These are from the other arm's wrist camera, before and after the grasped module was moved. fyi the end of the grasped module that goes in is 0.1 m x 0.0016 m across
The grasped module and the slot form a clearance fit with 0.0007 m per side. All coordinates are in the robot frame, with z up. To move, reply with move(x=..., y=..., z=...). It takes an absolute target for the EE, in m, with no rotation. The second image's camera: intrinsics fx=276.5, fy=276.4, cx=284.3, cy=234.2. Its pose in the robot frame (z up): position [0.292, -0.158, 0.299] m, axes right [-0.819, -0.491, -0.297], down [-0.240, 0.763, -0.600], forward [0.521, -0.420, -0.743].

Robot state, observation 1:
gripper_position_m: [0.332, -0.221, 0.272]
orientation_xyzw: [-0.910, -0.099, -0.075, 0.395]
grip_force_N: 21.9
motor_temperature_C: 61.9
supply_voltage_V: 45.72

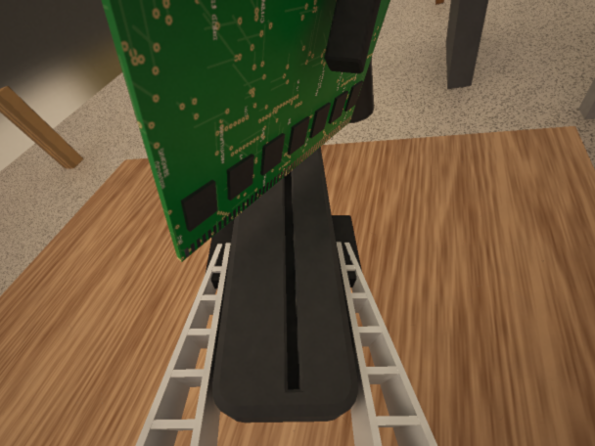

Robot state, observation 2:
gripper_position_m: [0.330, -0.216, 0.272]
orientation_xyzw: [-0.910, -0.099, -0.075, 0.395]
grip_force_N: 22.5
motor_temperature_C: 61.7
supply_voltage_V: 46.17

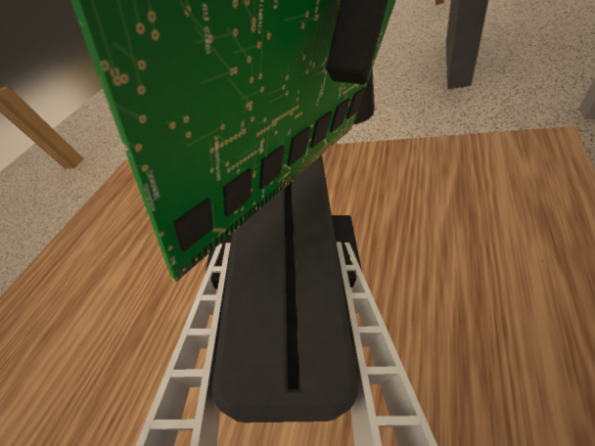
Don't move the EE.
move(x=0.330, y=-0.216, z=0.272)
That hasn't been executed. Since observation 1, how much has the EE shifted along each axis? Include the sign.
[-0.002, 0.005, 0.000]
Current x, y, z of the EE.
[0.330, -0.216, 0.272]
